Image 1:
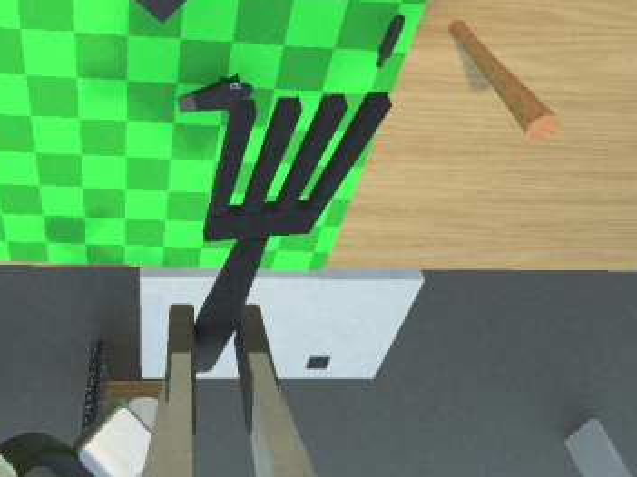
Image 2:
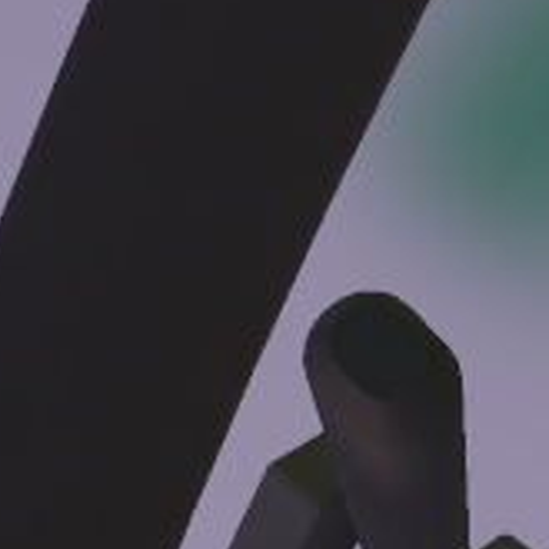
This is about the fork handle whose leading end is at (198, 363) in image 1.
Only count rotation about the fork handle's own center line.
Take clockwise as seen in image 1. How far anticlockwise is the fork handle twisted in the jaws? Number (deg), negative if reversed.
6.5
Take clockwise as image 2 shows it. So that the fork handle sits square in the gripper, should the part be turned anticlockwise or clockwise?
anticlockwise
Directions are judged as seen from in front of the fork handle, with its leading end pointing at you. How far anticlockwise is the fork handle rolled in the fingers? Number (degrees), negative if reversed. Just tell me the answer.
-6.5
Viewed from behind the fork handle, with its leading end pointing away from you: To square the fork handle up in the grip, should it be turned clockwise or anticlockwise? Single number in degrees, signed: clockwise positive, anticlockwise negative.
6.5
